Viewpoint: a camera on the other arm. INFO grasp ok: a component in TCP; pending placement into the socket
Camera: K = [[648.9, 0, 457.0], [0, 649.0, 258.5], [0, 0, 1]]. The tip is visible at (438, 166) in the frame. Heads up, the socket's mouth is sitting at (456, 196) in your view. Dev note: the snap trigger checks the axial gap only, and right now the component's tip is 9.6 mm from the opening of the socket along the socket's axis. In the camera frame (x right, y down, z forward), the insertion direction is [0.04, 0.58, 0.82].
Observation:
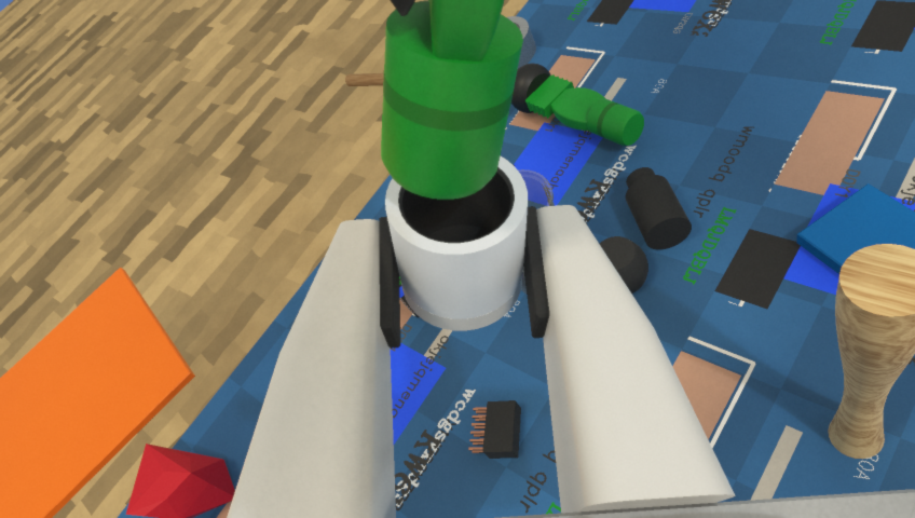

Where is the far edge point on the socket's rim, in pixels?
(452, 157)
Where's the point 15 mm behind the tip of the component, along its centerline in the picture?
(449, 81)
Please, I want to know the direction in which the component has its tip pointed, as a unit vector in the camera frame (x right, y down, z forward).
[-0.12, 0.71, 0.70]
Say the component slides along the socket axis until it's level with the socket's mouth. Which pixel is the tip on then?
(442, 204)
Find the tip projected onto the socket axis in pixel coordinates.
(453, 157)
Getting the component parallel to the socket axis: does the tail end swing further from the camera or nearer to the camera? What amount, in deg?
nearer, 9.6 deg
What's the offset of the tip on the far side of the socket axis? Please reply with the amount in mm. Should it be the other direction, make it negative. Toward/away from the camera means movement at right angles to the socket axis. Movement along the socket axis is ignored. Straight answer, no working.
-1.6
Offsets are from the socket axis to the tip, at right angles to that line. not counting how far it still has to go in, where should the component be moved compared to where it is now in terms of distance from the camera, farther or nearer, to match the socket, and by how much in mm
farther, 1.6 mm
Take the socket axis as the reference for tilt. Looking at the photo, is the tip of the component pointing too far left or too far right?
It's pointing too far left.
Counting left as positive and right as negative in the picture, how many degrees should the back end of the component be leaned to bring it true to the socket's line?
9.9°
